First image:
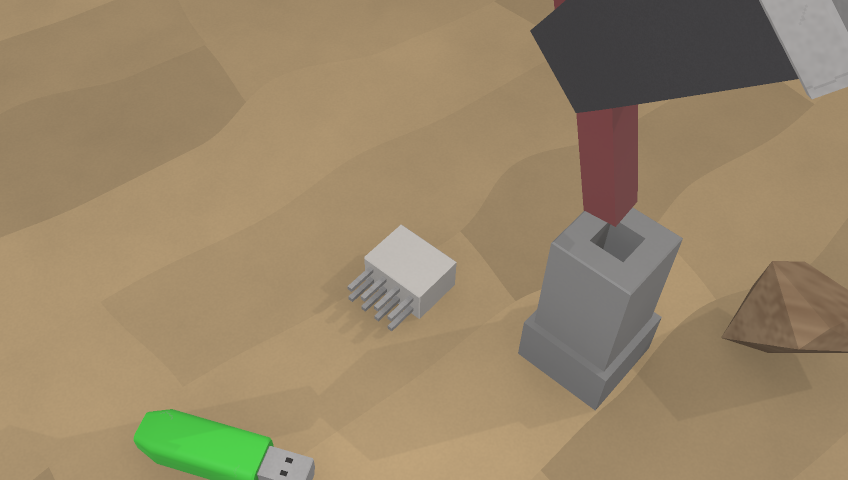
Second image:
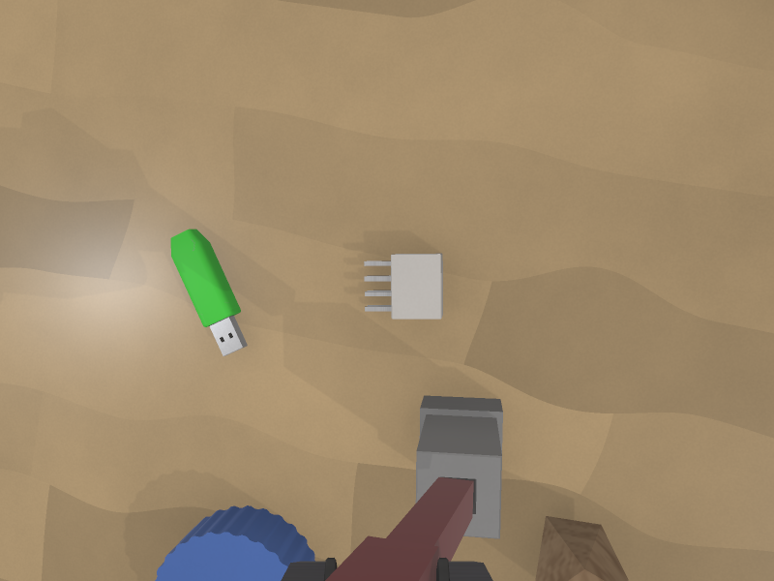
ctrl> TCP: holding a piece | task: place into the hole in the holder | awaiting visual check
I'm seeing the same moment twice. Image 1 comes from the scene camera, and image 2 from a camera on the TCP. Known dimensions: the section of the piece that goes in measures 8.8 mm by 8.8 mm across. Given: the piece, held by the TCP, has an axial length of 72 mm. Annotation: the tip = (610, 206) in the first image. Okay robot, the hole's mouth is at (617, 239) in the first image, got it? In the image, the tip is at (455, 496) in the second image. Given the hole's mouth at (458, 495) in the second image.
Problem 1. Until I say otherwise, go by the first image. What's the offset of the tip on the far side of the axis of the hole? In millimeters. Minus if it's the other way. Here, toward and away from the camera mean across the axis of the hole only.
1
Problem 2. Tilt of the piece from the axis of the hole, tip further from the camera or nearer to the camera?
Further
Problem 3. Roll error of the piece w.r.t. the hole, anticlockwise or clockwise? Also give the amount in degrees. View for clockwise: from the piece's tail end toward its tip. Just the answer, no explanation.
0°
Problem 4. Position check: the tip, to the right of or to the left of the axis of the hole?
Left
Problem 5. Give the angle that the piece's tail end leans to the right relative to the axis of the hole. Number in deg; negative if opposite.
-11
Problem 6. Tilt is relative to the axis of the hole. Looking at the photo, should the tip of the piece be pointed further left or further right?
It should be pointed further left.
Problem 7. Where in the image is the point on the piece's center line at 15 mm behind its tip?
(609, 164)
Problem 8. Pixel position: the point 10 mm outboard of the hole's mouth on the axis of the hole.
(625, 212)
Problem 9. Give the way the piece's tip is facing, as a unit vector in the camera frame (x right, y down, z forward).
[0.19, 0.58, 0.79]
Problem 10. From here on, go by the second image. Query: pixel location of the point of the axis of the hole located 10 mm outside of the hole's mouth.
(457, 512)
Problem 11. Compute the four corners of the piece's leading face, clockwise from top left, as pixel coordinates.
(438, 476), (473, 480), (472, 517), (437, 512)
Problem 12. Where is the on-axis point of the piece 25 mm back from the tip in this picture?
(434, 529)
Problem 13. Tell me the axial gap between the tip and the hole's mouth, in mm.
10
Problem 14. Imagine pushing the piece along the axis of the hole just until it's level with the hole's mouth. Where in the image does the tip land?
(456, 481)
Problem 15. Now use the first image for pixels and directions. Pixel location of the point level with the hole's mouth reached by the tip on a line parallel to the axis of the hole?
(603, 232)
